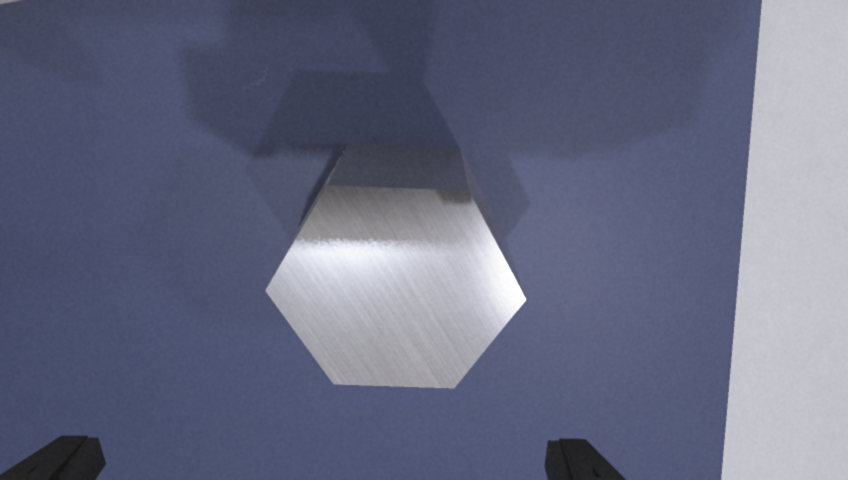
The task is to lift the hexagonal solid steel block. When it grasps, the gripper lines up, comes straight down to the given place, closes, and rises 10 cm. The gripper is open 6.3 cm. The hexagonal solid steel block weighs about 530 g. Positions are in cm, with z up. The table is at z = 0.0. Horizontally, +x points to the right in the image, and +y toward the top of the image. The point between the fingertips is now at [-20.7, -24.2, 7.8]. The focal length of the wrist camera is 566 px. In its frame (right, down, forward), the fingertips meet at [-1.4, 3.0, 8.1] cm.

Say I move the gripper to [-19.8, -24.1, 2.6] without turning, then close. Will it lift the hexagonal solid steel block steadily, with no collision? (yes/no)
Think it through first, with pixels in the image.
Open fingertips: [265, 274] and [542, 275]
Their height above the table: 2.6 cm
Way in: clear.
The fingers overlap it by 0.8 cm from their tips.
Width at the pads: 5.5 cm
Once gripped, the pads press on it head-on.
Weight: about 530 g
Center of mass: [399, 261], 0.1 cm horizontally from the middle of where it's gripped
The pads can hold that.
Answer: yes

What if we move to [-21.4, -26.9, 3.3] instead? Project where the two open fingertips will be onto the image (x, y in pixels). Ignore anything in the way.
[204, 393] and [470, 394]
